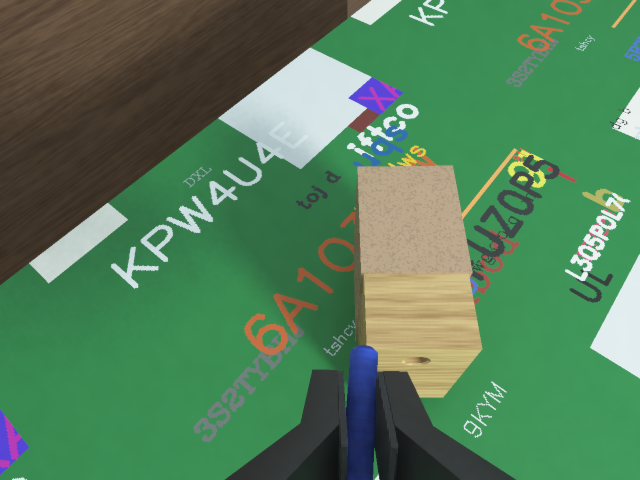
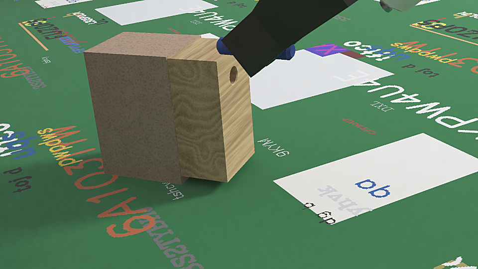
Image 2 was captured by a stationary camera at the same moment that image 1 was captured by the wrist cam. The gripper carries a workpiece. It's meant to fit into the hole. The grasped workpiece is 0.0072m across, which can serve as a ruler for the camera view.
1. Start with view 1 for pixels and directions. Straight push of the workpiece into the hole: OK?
Not yet. Swing the workpiece's rear end 5 degrees to the right, pivoting on its leading end. Shift the workpiece 14.1 mm to the right and 20.6 mm away from the viewer. Then slide it straight in.
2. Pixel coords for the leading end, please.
(364, 348)
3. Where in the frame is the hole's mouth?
(416, 361)
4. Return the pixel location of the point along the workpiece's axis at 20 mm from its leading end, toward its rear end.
(359, 429)
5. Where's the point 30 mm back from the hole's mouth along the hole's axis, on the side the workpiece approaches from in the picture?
(427, 473)
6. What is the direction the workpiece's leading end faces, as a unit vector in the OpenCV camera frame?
[0.11, -0.84, 0.53]
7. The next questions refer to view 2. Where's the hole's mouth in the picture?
(233, 75)
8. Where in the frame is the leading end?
(219, 45)
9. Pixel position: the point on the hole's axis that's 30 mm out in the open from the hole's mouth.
(298, 80)
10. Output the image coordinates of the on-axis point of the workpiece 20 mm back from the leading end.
(262, 48)
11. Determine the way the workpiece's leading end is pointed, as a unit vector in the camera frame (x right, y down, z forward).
[-0.87, -0.13, 0.47]
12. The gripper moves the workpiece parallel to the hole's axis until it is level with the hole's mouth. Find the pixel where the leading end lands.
(213, 44)
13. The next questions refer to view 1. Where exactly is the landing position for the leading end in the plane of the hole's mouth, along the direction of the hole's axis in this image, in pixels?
(364, 339)
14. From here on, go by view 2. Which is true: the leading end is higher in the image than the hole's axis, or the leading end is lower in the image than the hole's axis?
Higher
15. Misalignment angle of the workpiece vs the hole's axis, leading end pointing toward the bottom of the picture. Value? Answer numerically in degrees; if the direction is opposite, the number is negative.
-1
